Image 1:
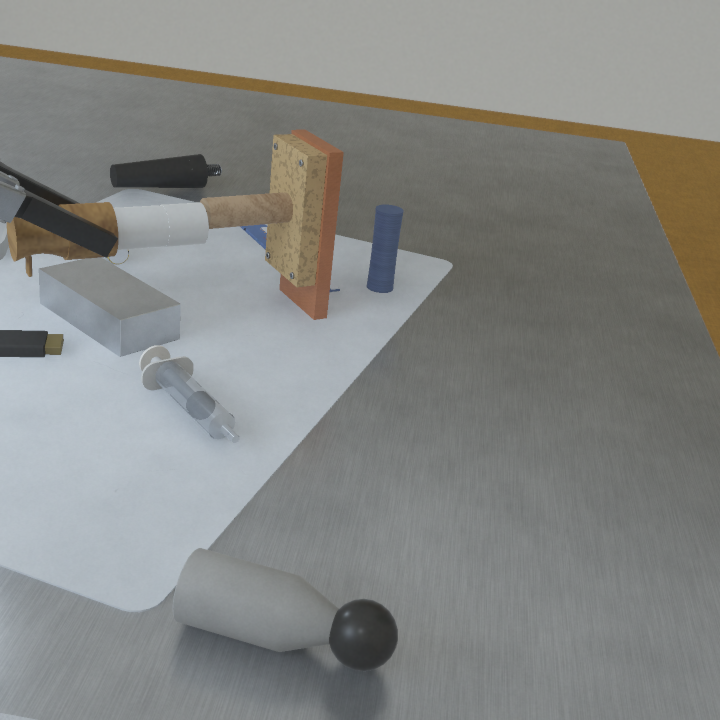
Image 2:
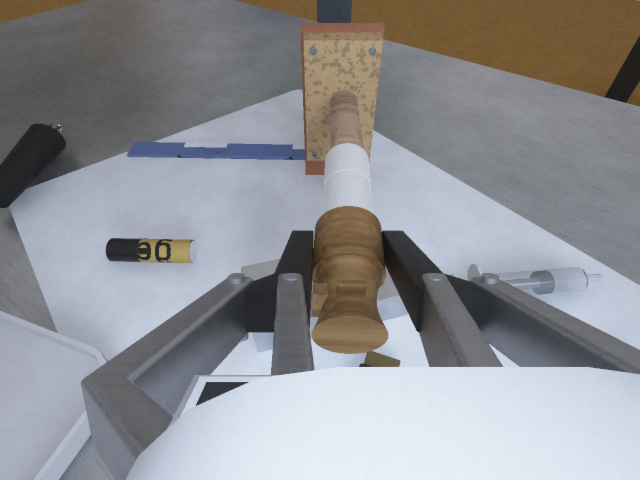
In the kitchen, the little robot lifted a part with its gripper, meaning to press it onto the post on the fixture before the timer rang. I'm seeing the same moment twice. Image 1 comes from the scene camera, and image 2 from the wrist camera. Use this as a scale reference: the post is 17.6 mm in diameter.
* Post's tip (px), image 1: (204, 213)
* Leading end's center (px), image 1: (201, 223)
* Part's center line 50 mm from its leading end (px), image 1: (114, 229)
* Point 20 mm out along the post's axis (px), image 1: (171, 216)
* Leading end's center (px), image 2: (346, 161)
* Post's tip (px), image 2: (347, 150)
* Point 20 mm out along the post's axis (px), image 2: (349, 174)
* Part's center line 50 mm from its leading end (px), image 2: (347, 227)
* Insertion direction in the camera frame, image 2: [0.00, -0.73, 0.68]
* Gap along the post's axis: 1.6 mm
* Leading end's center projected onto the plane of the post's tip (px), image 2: (346, 159)
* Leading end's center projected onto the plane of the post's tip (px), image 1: (204, 223)
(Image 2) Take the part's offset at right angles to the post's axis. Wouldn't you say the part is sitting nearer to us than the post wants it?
No
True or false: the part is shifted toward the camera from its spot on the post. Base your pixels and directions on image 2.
False
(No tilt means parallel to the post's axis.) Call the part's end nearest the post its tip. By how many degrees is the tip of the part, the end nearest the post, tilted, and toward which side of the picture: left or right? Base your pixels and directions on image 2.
2° to the right
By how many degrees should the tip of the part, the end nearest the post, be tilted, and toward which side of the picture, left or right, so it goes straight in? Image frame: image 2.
2° to the left
